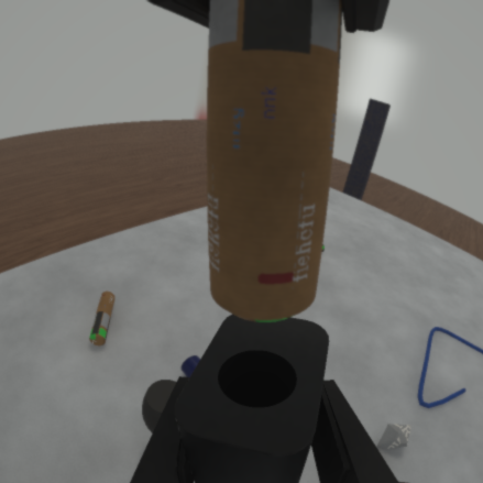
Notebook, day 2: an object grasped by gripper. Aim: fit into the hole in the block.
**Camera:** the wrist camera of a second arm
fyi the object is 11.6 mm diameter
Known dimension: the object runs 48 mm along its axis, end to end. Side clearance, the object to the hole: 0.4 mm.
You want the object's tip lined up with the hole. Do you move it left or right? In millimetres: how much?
0.2 mm left
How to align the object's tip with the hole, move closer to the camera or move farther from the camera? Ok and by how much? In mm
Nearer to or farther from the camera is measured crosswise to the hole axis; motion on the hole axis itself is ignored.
4.4 mm farther
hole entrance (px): x=257, y=376
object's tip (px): x=262, y=297
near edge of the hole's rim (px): x=255, y=407
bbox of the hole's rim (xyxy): [217, 350, 296, 407]
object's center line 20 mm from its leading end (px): x=271, y=108
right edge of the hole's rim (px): x=296, y=377
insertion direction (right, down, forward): [-0.04, 0.89, 0.46]
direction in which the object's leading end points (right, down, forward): [-0.04, 0.89, 0.46]
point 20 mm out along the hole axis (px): x=262, y=262
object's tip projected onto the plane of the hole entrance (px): x=257, y=398
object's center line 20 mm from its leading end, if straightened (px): x=271, y=108
